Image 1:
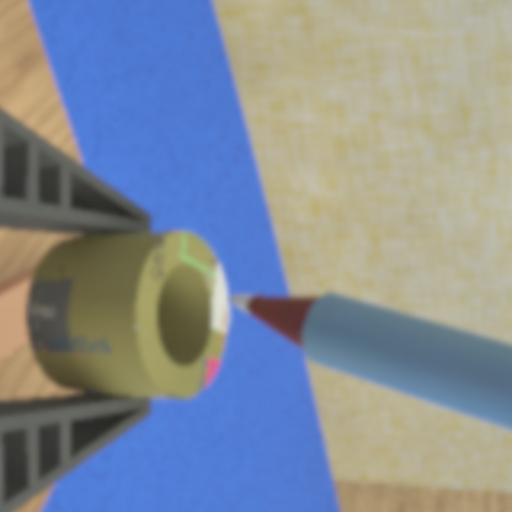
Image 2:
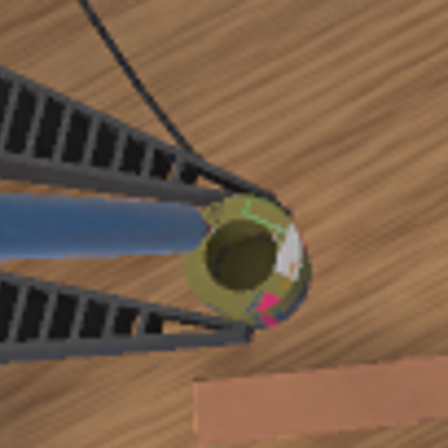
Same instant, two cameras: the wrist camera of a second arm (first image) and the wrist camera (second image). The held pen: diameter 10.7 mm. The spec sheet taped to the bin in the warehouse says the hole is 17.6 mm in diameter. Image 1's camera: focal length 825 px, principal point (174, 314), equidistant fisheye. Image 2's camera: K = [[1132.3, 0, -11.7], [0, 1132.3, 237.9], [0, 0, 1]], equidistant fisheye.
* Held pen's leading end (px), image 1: (231, 298)
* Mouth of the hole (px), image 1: (186, 315)
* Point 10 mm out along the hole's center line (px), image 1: (237, 315)
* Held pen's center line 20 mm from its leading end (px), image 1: (337, 331)
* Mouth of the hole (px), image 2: (240, 254)
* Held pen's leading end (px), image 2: (212, 228)
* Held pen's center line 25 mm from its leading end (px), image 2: (168, 228)
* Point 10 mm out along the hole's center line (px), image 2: (233, 246)
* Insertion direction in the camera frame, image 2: [0.37, 0.21, 0.90]
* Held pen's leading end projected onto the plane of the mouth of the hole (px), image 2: (221, 239)
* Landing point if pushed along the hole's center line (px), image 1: (168, 298)

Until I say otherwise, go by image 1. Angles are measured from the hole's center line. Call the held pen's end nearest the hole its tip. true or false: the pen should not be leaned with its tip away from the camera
true

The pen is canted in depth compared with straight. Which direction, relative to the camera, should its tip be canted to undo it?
Toward the camera

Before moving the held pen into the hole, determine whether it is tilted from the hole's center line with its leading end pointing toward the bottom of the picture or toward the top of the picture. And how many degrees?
14° up

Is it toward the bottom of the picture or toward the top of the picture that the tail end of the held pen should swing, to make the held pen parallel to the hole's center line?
Up

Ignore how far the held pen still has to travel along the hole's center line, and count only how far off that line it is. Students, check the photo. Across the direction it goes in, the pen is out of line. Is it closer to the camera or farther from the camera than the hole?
Closer

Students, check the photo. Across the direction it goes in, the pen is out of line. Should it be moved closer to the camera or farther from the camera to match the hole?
Farther

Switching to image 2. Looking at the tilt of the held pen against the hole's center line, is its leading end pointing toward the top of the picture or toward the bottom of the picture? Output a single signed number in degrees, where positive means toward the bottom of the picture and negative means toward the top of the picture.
-11
